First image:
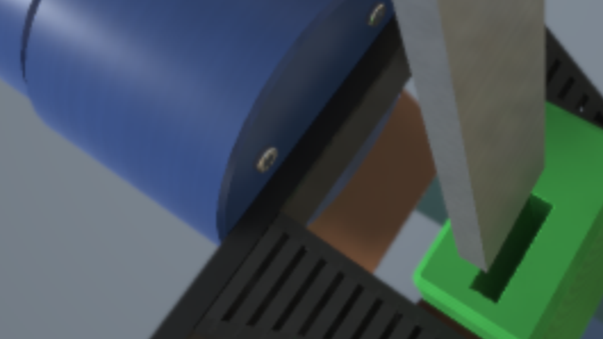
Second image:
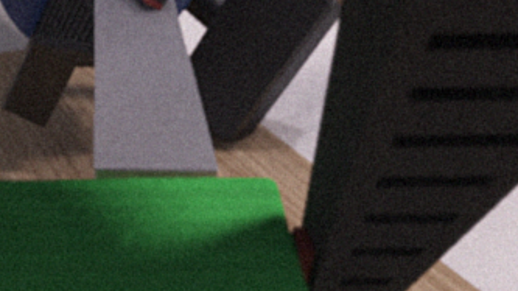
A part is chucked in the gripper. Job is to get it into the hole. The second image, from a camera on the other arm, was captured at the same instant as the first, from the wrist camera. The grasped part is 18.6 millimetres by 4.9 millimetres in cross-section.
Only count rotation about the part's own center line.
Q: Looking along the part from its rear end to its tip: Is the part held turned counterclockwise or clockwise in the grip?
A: Clockwise
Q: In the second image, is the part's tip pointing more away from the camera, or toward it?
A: Toward
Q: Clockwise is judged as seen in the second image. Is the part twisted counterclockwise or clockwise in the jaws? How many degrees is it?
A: Counterclockwise, 30°
